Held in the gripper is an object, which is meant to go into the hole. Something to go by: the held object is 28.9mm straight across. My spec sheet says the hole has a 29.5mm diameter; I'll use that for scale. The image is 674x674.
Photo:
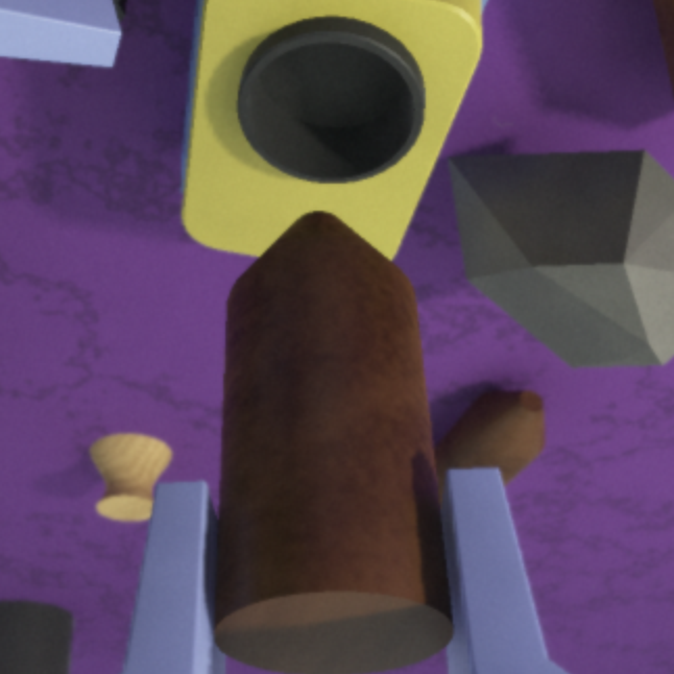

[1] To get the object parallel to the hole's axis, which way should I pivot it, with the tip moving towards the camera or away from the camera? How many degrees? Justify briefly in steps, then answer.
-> If it were straight, the object would be seen about 47° from end-on
It's seen about 44° from end-on
Its back end leans 47 - 44 = 3° towards the camera, so its tip points away from the camera
=> towards, 3 degrees

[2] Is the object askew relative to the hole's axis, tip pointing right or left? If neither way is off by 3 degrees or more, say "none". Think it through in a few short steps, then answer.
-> Tip at (318, 230)
50 mm back along its center line: (327, 499)
If it were straight, that would be at (293, 508)
The difference has a component of 33.3 px right
At about 7.47 px/mm, that's 33.3 / 7.47 = 4.5 mm
Its back end leans asin(4.5 / 50) = 5° that way, so its tip points left
=> left

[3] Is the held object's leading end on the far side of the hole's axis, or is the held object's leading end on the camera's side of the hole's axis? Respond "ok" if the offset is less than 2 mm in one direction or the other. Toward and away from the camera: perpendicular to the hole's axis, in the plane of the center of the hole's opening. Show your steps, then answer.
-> Tip at (318, 230), hole at (330, 116)
Gap along the axis ≈ 25.4 mm
Pushed straight in, it lands at (327, 122)
Its miss has a component of 6.3 px away from the camera
Scale that way ≈ 4.56 px/mm
Offset = 6.3 / 4.56 = 1.4 mm
=> ok
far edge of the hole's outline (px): (324, 178)
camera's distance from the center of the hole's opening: 16.6 cm
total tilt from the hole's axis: 6 degrees
